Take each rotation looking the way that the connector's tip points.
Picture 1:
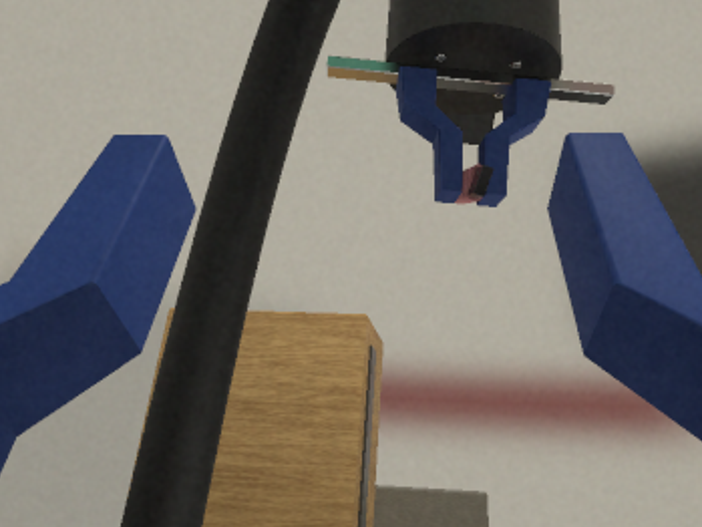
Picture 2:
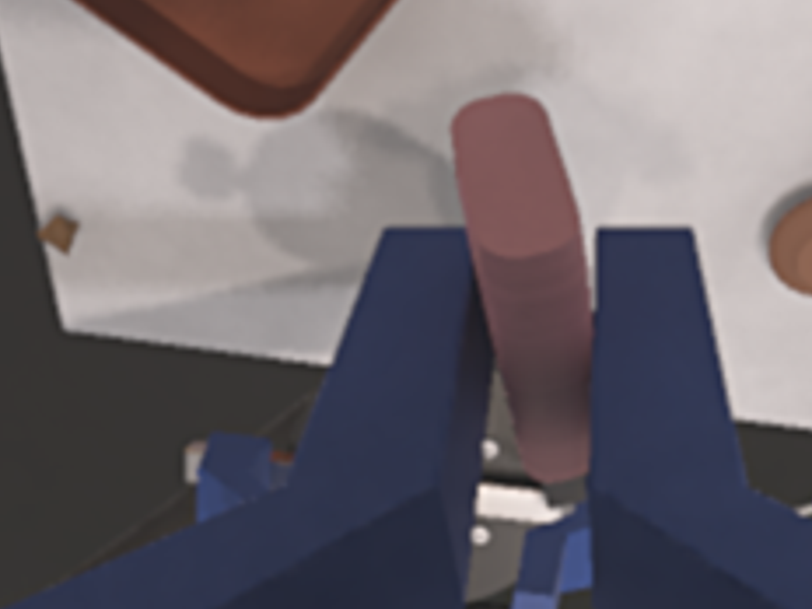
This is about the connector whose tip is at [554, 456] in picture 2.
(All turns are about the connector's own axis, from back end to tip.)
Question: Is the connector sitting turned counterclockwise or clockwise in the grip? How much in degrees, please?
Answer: counterclockwise, 16°

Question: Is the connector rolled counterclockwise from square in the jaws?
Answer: yes
